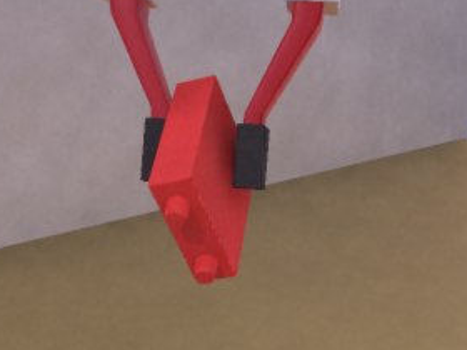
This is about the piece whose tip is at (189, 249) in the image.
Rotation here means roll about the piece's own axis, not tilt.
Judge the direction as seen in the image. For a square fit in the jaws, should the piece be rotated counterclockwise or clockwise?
Clockwise

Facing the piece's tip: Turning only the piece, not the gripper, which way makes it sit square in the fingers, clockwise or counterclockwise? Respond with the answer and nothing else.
Clockwise

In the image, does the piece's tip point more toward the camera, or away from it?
Toward

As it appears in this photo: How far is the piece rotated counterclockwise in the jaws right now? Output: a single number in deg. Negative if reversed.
19
